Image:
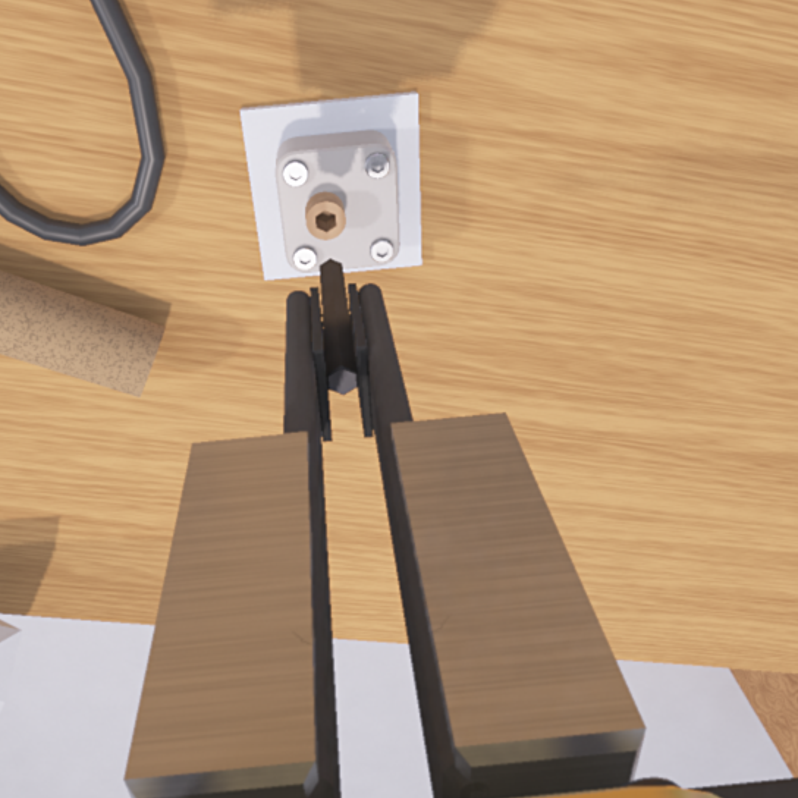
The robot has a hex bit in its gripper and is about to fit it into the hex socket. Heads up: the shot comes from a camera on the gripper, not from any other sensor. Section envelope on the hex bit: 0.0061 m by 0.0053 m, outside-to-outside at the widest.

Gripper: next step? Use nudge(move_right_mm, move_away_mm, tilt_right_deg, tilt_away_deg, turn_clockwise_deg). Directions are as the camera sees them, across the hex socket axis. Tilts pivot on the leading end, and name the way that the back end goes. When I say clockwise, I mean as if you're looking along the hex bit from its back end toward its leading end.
nudge(0.0, 0.0, 0, 0, 0)
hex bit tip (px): (331, 269)
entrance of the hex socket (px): (325, 221)
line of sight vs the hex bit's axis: 25°
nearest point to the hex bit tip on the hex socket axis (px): (331, 269)
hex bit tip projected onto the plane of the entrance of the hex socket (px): (325, 221)
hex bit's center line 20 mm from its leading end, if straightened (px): (335, 312)
